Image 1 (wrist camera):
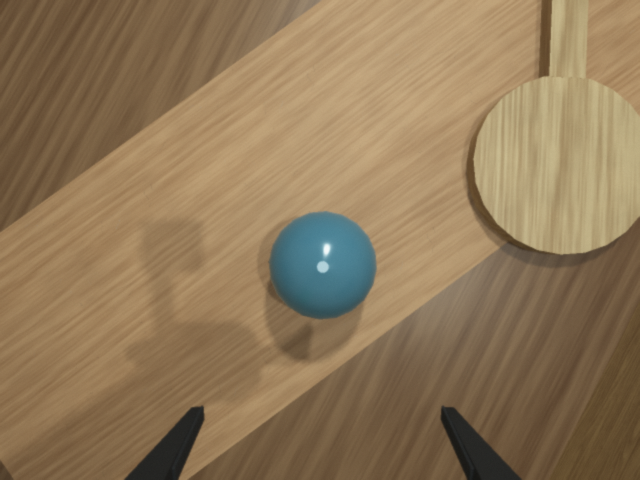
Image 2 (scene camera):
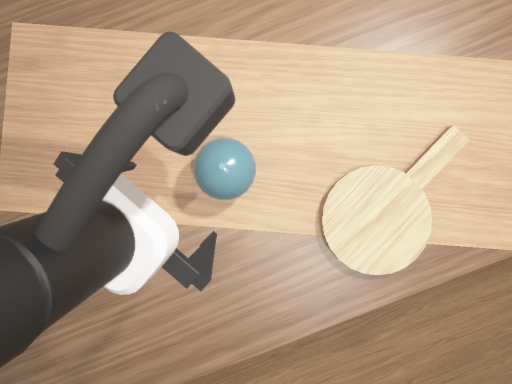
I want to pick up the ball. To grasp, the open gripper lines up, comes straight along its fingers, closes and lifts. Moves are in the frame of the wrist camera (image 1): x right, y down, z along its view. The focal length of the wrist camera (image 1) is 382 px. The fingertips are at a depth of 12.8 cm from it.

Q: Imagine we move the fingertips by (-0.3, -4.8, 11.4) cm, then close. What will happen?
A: It's held firmly, and lifts cleanly.
